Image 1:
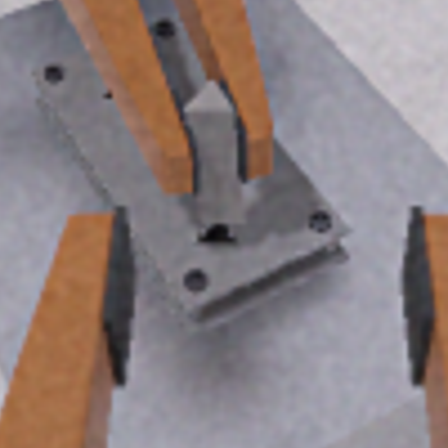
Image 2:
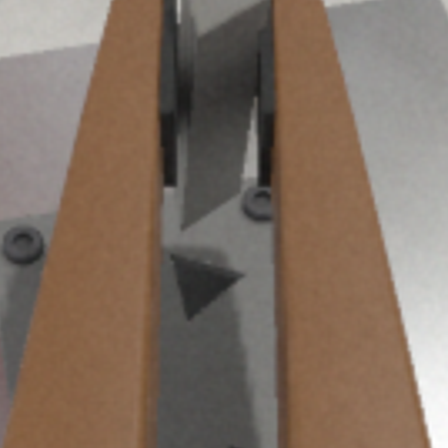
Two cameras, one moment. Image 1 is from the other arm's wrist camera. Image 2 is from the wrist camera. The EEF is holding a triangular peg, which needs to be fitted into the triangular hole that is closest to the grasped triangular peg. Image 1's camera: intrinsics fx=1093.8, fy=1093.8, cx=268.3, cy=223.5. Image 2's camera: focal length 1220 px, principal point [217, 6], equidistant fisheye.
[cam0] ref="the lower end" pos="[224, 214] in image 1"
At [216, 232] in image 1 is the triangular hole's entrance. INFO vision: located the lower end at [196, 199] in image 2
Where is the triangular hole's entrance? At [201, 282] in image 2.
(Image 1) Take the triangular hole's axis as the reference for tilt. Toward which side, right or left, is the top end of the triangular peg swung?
left

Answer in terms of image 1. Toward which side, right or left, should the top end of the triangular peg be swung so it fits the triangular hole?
right

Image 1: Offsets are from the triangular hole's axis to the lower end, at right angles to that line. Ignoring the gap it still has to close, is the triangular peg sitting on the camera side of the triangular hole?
Yes

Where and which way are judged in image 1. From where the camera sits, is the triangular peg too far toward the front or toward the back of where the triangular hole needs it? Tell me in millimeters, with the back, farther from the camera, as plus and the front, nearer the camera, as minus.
-5 mm

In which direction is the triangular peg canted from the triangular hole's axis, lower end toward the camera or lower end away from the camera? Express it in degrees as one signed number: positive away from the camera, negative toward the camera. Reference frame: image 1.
+1

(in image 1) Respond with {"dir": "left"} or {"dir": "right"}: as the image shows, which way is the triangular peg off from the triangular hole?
{"dir": "right"}

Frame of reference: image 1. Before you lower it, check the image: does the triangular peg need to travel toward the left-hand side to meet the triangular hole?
Yes

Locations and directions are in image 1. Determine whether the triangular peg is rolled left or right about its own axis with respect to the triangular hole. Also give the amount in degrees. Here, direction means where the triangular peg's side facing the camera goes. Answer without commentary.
Left, 4°

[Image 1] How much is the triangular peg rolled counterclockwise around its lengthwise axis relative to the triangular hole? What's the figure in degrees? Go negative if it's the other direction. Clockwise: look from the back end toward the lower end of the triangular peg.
-4
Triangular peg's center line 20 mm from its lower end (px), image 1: [217, 159]
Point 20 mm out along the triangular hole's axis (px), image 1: [212, 180]
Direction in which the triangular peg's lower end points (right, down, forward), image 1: [0.04, 0.61, 0.79]
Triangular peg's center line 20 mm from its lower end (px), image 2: [205, 107]
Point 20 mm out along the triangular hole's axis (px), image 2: [205, 205]
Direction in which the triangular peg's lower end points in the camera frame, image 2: [-0.07, 0.67, 0.73]
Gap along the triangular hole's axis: 13 mm
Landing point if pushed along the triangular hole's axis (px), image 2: [194, 249]
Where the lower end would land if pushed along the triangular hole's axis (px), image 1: [226, 248]
